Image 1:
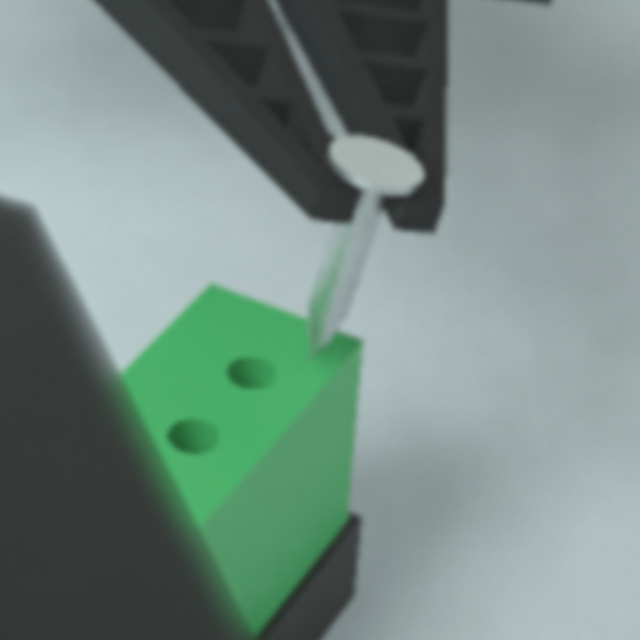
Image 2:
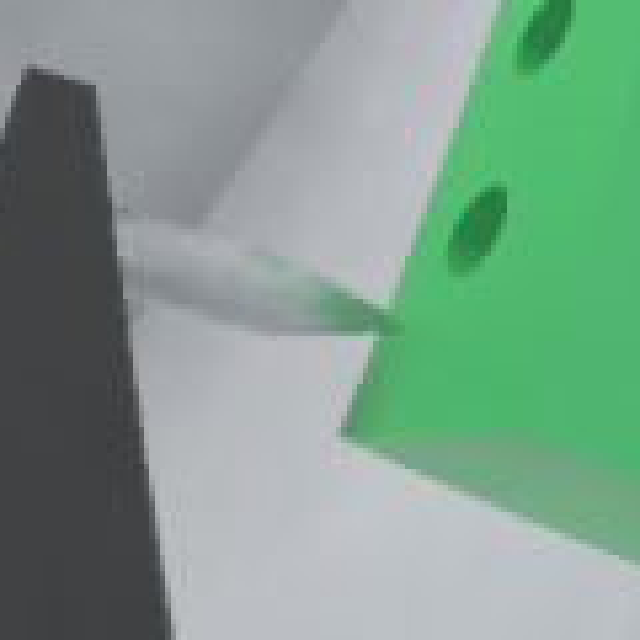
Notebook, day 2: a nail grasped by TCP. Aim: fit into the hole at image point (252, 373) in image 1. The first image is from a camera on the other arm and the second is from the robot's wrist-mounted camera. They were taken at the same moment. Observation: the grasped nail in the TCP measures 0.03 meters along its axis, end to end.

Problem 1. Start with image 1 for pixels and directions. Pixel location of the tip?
[311, 359]
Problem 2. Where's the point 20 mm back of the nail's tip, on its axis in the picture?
[354, 229]
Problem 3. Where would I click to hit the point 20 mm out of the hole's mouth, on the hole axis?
[259, 244]
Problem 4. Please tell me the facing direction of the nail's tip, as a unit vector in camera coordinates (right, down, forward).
[-0.24, 0.88, 0.41]
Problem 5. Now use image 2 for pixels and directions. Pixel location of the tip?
[401, 327]
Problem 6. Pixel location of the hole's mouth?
[475, 231]
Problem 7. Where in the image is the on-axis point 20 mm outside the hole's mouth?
[208, 89]
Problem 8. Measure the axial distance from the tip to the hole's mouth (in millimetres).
0.2
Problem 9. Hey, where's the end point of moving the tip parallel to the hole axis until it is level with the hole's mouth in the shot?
[404, 328]
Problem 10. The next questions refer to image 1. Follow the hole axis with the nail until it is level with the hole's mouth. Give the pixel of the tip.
[311, 360]
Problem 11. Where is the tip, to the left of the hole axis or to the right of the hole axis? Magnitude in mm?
7.5 mm right
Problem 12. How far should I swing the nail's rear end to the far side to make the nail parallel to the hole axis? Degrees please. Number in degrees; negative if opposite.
-5.0
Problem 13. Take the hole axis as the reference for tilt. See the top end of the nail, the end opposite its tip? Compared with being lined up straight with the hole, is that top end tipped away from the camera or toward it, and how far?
Away from the camera, 5.0 degrees.
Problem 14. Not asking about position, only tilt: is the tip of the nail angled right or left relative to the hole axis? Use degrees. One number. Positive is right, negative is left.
-12.0
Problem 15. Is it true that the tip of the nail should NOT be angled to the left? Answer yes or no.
yes
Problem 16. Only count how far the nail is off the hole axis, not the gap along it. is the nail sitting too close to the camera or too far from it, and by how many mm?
too far from the camera, 3.5 mm
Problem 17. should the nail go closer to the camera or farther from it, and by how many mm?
closer to the camera, 3.5 mm
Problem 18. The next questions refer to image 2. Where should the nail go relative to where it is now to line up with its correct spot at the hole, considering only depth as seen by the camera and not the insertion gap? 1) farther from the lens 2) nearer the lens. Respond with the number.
2
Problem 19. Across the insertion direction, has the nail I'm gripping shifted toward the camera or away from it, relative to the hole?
It has shifted away from the camera.
